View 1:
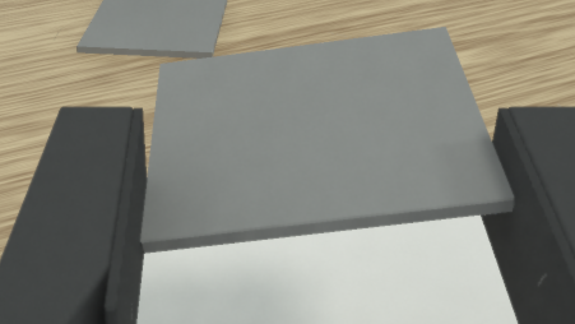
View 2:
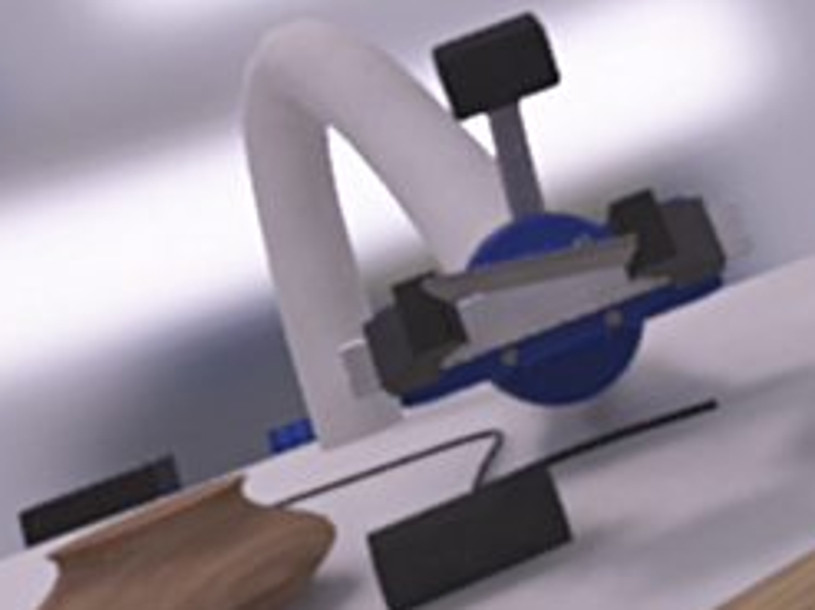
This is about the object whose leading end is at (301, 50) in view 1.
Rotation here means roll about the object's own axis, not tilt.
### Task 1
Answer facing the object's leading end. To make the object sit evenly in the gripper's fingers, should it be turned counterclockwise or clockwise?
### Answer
Counterclockwise
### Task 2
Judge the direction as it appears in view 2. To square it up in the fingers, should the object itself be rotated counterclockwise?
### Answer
Yes
